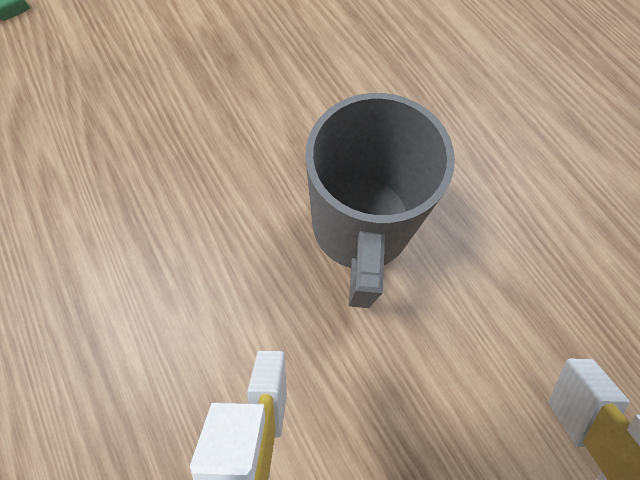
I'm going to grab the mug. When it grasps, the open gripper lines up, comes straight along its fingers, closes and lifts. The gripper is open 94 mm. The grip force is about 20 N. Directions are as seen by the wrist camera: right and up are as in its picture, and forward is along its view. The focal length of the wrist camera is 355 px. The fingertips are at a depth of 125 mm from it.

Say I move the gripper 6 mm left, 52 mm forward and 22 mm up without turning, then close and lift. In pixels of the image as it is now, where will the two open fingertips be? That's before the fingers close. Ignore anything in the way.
(284, 289) and (474, 294)

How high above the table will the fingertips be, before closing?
52 mm

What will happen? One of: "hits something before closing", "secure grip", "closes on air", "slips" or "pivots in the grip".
secure grip
